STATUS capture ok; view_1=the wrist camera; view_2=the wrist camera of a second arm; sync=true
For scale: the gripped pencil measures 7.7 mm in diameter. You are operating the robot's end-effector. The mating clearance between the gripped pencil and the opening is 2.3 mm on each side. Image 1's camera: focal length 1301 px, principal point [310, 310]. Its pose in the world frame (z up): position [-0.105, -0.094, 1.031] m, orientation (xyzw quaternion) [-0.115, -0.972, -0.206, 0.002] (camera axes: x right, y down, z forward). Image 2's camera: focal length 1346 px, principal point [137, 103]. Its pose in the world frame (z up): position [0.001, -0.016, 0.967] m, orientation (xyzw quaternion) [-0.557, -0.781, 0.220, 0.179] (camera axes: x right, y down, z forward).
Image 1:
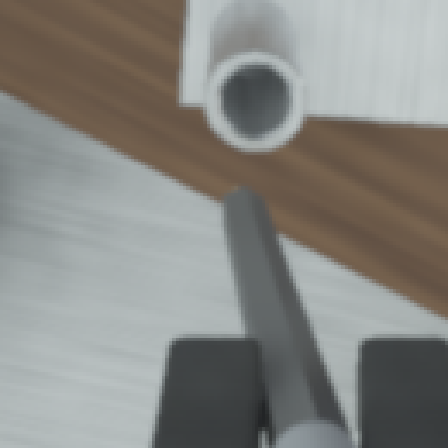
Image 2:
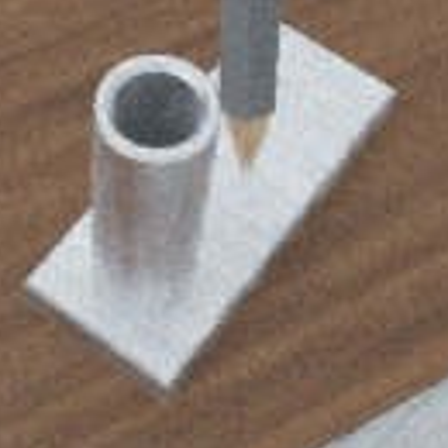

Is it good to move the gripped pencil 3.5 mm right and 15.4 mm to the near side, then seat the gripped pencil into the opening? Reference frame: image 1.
Not yet. Swing the gripped pencil's tail end 3° left and 7° to the far side, pivoting on its leading end. Then make that move, and push it straight in.
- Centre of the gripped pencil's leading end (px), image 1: [237, 189]
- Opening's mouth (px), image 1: [256, 101]
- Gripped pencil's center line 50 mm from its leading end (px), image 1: [257, 260]
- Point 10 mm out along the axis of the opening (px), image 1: [257, 117]
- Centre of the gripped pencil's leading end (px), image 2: [245, 178]
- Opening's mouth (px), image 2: [157, 106]
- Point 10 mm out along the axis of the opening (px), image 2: [161, 63]
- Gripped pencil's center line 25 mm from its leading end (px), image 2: [249, 49]
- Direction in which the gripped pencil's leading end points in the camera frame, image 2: [0.04, 0.64, 0.77]
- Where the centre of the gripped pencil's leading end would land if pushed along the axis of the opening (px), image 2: [245, 178]
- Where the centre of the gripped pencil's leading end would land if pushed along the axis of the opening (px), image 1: [237, 189]
